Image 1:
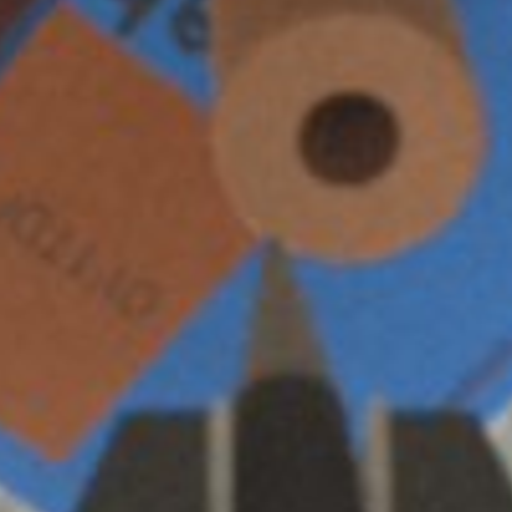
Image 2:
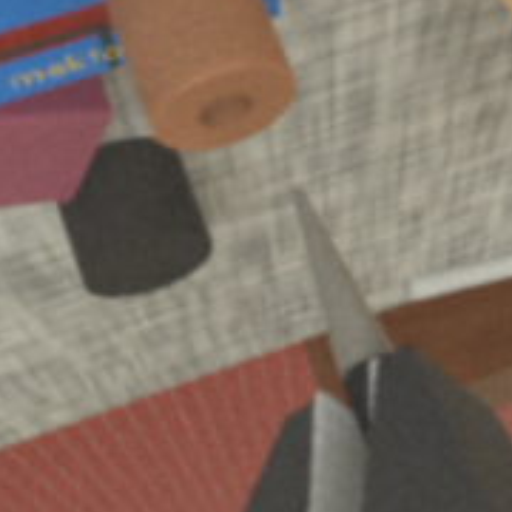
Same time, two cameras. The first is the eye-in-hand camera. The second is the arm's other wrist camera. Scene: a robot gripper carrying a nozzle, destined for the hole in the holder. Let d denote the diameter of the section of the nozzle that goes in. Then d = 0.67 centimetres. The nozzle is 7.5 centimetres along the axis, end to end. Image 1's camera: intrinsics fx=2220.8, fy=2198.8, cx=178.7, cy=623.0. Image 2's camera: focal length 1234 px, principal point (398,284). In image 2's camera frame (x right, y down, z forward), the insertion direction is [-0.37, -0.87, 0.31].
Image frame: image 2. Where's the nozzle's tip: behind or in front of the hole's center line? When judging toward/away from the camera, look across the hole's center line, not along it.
In front
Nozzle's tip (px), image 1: (272,245)
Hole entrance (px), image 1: (349,140)
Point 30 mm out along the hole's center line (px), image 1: (381,340)
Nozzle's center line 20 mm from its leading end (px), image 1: (285,396)
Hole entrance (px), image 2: (226,111)
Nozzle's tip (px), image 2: (296,189)
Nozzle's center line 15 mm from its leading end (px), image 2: (342,301)
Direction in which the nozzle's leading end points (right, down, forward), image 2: [-0.37, -0.87, 0.31]
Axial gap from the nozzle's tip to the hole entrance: 15 mm
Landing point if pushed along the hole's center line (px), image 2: (254,83)
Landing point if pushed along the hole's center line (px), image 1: (265,153)
